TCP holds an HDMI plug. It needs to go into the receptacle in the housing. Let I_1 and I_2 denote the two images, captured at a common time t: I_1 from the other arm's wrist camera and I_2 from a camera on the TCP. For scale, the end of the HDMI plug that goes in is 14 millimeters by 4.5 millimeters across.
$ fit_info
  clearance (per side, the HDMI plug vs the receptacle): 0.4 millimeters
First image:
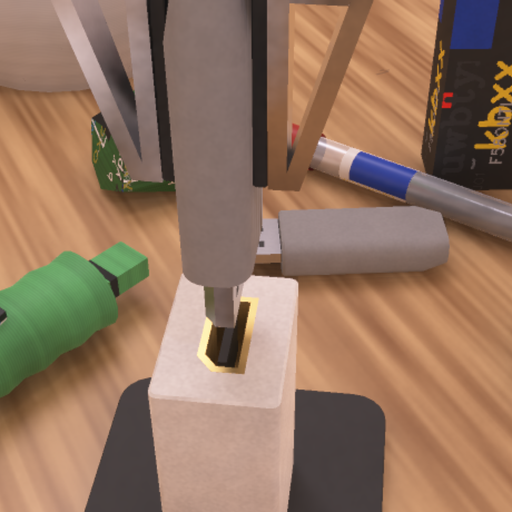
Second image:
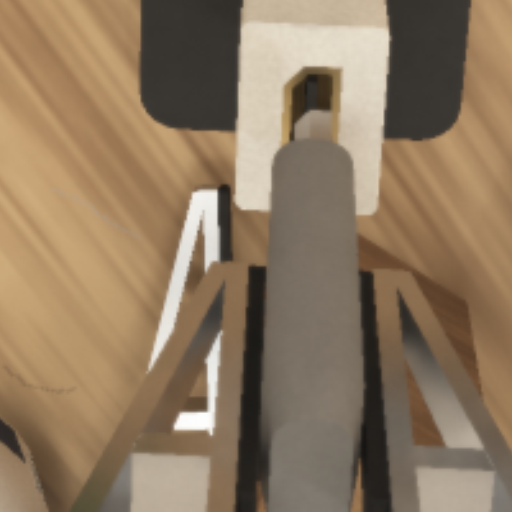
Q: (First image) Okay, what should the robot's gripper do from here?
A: It's lined up and straight, so guide it straight in.
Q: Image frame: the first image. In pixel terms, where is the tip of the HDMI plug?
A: (226, 296)
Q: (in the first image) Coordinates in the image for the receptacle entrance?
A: (227, 332)
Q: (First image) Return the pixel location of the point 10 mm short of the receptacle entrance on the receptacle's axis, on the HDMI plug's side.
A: (225, 282)
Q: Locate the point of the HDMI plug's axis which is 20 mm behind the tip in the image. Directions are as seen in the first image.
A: (221, 182)
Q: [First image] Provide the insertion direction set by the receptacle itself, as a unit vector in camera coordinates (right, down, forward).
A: [0.00, 0.73, 0.68]
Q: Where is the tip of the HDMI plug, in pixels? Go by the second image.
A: (310, 157)
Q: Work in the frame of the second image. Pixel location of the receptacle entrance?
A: (310, 122)
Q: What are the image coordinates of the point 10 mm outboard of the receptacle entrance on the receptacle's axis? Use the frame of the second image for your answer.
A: (310, 169)
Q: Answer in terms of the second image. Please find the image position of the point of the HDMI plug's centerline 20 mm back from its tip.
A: (310, 265)
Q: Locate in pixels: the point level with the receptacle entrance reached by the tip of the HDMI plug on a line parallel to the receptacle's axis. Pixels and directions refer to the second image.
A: (310, 122)
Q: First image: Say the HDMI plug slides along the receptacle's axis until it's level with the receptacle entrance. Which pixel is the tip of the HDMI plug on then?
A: (227, 332)
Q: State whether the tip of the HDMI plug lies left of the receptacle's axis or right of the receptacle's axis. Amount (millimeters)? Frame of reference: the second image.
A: 0.0 mm
